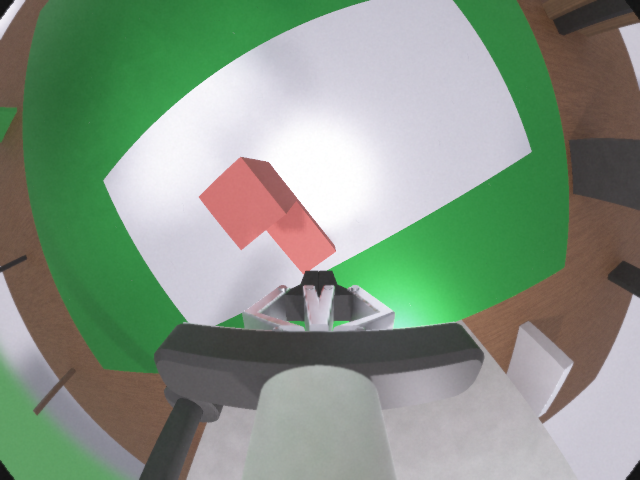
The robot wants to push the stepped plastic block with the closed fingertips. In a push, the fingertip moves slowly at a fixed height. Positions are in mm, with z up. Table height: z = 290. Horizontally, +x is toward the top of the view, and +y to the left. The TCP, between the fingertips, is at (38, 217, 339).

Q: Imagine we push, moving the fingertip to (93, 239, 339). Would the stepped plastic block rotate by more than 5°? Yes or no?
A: Yes

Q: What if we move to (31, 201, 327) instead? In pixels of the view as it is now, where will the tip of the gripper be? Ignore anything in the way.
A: (340, 283)

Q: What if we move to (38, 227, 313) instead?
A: (306, 267)

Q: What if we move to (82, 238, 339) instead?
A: (286, 218)

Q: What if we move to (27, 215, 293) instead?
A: (322, 270)

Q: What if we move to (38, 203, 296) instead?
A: (336, 259)

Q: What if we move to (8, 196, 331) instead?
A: (346, 311)
